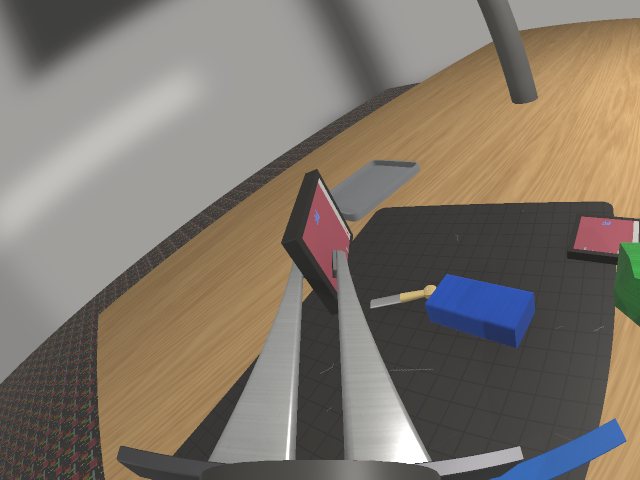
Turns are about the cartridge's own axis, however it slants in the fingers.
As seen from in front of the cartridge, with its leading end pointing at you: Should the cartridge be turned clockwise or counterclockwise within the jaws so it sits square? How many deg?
Counterclockwise, 27°
